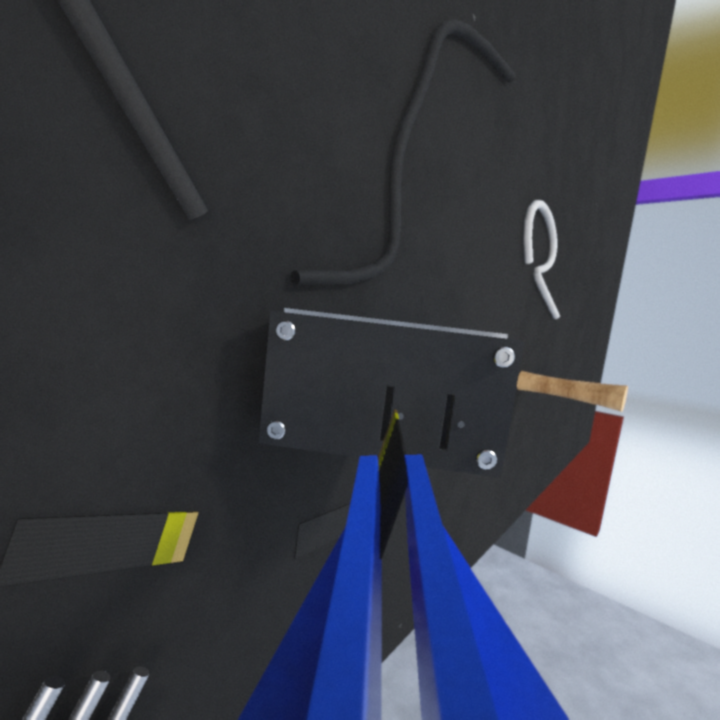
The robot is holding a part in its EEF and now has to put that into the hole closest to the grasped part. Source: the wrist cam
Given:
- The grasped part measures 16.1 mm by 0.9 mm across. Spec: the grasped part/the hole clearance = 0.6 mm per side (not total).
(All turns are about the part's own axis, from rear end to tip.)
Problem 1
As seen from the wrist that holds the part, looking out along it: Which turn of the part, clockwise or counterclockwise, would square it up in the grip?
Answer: counterclockwise
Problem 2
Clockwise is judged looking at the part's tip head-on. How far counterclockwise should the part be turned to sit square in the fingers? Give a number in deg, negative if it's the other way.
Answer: -20.2
